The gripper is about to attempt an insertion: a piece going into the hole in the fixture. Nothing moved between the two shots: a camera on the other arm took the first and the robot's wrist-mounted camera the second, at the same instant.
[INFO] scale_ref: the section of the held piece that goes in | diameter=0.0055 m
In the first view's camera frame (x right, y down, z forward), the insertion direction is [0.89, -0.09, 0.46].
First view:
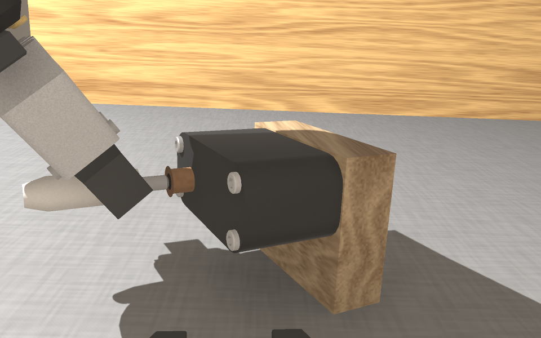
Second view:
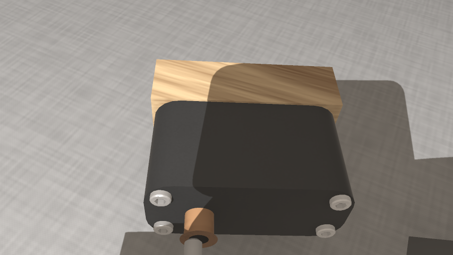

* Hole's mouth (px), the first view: (169, 181)
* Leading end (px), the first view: (167, 181)
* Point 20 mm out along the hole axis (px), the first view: (113, 187)
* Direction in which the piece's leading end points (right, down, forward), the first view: [0.89, -0.08, 0.46]
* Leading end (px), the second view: (193, 240)
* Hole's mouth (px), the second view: (198, 239)
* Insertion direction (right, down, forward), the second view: [-0.01, -0.75, 0.66]
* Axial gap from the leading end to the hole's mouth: 0 mm
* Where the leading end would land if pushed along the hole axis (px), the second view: (193, 240)
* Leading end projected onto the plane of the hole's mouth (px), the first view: (167, 181)
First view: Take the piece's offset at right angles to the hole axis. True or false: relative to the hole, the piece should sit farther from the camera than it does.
False
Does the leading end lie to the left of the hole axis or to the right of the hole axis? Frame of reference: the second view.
Left
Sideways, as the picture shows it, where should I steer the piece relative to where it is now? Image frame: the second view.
Further right
